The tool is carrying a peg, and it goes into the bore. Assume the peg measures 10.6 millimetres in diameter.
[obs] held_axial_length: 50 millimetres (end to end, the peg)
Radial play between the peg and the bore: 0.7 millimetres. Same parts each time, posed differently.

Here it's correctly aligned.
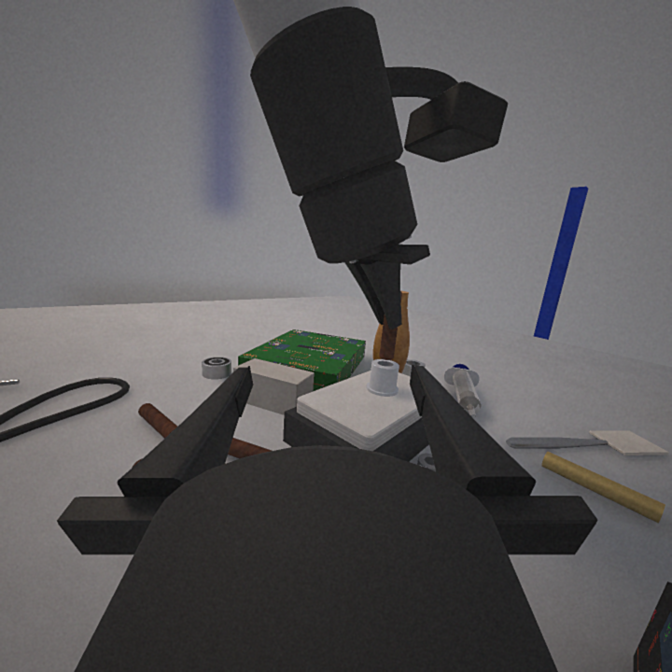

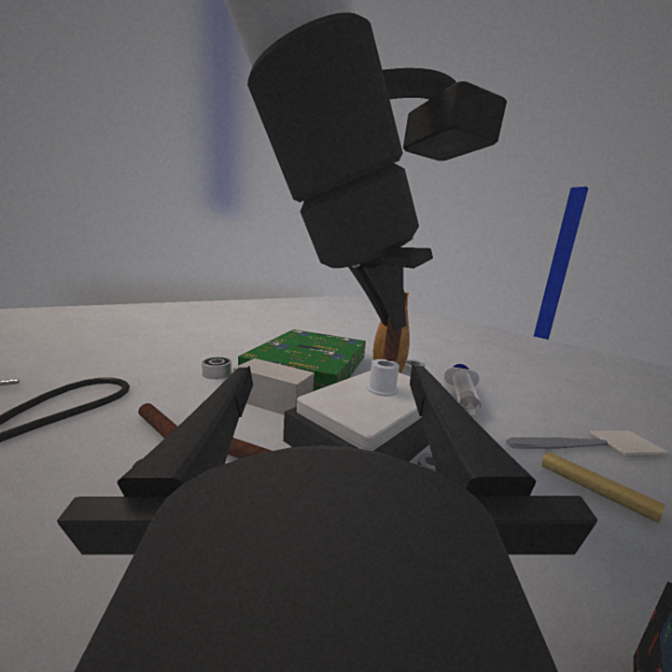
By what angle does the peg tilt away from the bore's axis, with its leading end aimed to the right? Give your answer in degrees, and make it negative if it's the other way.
-0.6
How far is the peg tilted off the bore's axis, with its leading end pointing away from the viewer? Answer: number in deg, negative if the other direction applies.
0.7
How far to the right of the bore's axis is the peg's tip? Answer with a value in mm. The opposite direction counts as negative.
2.8
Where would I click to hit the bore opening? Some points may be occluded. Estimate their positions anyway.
[385, 363]

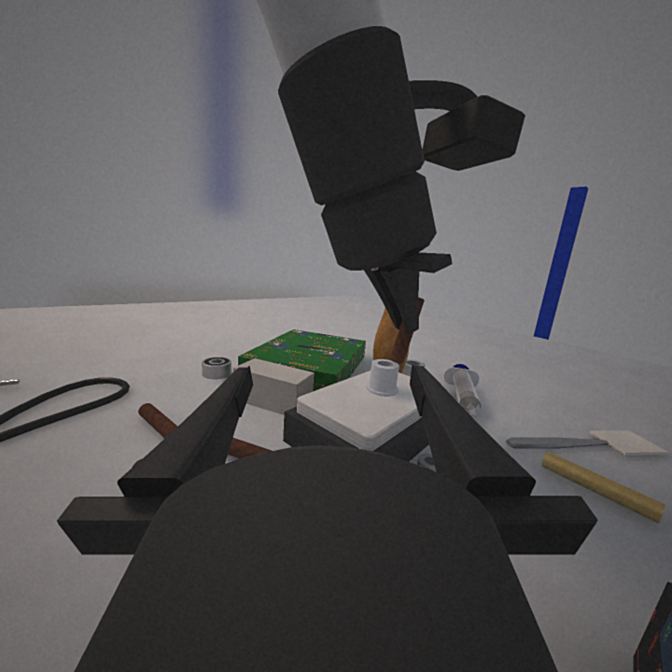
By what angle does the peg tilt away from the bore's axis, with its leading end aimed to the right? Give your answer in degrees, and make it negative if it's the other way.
-10.3
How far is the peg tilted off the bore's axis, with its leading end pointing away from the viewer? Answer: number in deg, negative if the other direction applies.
-4.3
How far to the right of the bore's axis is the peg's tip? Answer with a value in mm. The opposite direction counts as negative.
7.6
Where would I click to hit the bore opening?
[385, 363]

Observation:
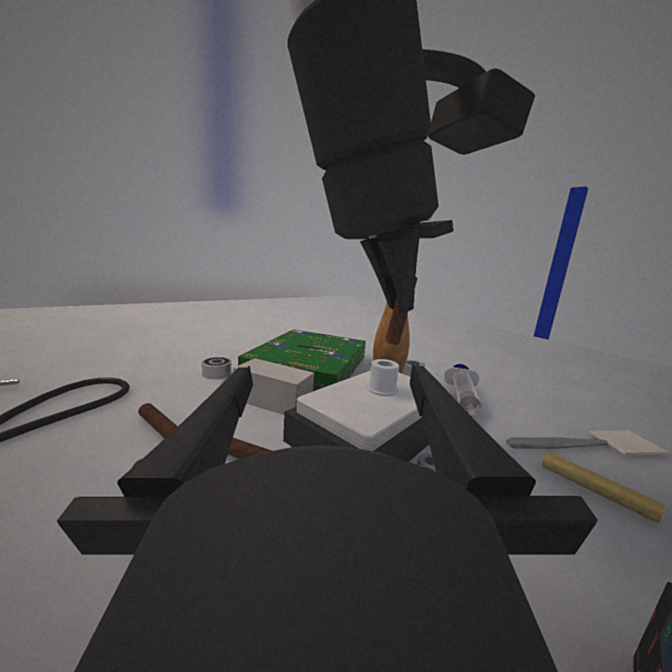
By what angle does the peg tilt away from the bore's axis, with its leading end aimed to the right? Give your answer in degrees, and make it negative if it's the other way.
-7.4
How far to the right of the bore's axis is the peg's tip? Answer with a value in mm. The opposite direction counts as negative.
2.7
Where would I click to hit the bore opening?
[385, 363]

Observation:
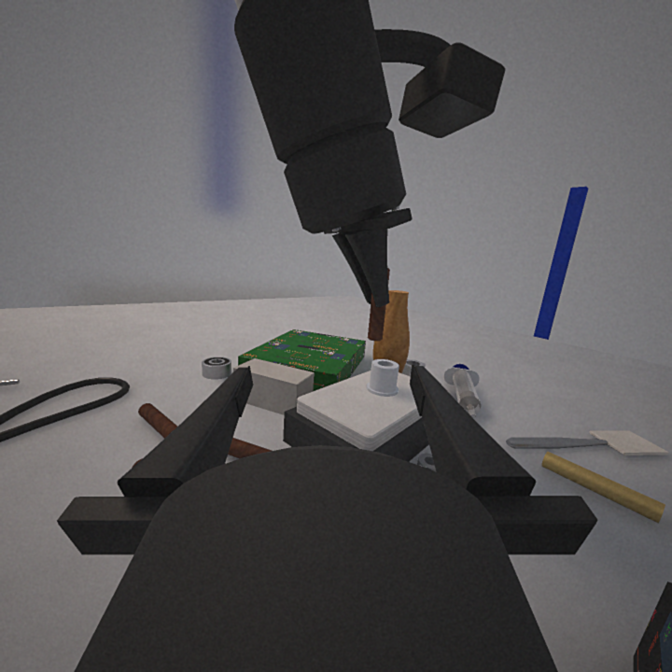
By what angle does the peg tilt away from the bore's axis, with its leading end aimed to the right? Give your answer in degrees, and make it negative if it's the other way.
0.8
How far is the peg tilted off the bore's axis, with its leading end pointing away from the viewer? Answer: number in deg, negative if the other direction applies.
-2.2
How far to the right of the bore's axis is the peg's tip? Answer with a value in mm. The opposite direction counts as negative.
-9.7
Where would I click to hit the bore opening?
[385, 363]

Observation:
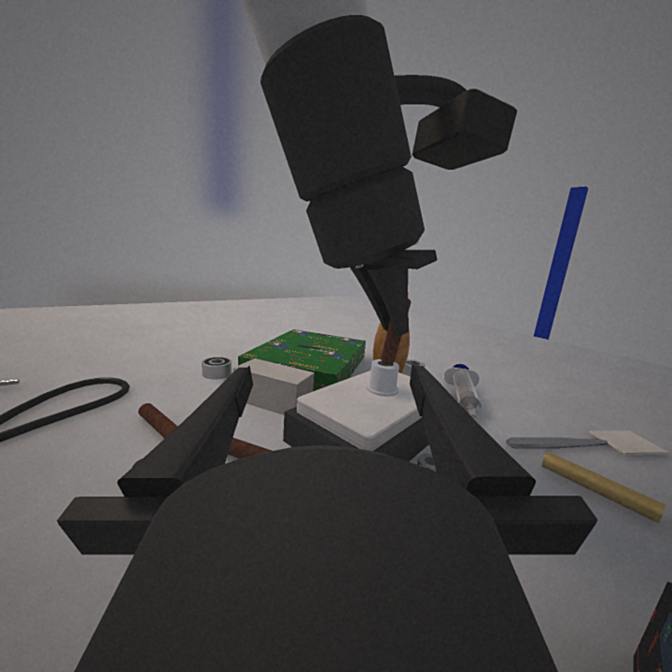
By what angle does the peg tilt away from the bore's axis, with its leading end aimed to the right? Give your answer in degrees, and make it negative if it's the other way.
-6.5
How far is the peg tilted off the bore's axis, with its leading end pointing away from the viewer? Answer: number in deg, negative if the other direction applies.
10.9
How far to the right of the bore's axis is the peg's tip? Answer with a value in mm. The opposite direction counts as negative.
1.0
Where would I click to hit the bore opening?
[385, 363]
